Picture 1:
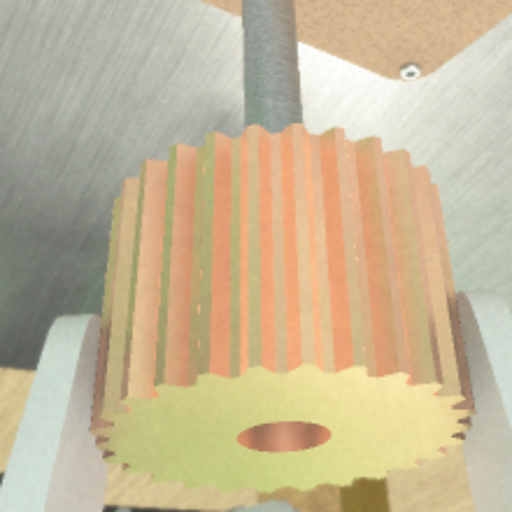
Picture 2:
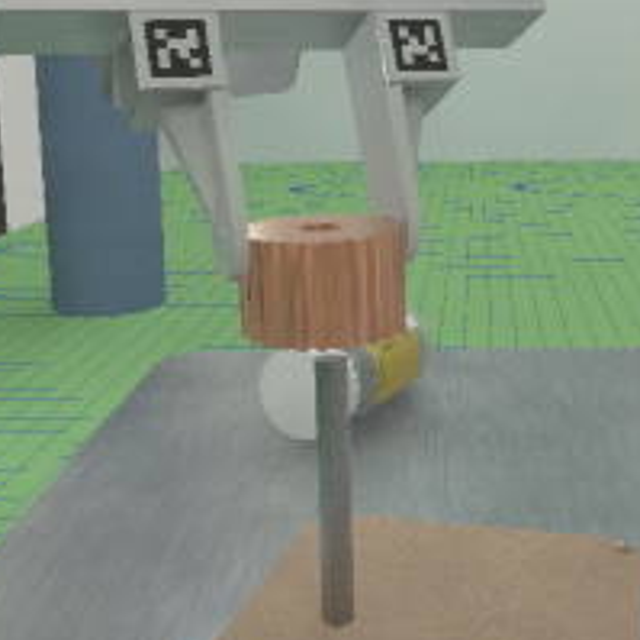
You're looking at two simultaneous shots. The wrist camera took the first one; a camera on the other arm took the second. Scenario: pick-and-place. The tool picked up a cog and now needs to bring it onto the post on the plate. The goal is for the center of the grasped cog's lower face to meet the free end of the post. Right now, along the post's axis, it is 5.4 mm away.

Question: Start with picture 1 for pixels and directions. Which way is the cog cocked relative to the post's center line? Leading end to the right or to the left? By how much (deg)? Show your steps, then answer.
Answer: Leading end at (277, 212)
20 mm back along its center line: (283, 421)
If it were straight, that would be at (287, 421)
The difference has a component of 3.3 px to the left
At about 11.13 px/mm, that's 3.3 / 11.13 = 0.3 mm
Its rear end leans asin(0.3 / 20) = 1° that way, so its leading end points to the right
Answer: right, 1°
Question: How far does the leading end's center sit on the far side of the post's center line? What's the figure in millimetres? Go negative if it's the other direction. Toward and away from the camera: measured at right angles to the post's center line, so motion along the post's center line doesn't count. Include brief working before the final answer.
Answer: Picture 1: leading end at (277, 212), post at (276, 182)
Picture 2: leading end at (324, 328), post at (330, 357)
Let g be the gap along the axis, d the offset away from picture 1's camera, and s the offset to the right in picture 1
s ≈ 0.0 mm
In picture 1 it looks 3.0 mm out along the axis: 0.87 g + 0.49 d = 3.0
In picture 2 it looks 6.1 mm out along the axis: 0.96 g - 0.26 d + 0.09 s = 6.1
Solving: g = 5.4 mm, d = -3.5 mm
Answer: -3.5
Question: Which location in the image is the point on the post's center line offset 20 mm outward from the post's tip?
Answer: (284, 371)
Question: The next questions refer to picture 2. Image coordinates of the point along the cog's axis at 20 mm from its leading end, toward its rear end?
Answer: (320, 233)
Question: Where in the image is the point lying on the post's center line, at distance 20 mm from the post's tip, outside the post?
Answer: (328, 262)
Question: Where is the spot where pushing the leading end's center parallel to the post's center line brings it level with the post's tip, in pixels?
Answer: (325, 353)
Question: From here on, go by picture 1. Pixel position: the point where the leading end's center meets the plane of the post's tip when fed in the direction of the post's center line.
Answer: (275, 166)
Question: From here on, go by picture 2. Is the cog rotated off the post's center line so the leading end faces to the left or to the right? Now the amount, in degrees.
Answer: right, 1°
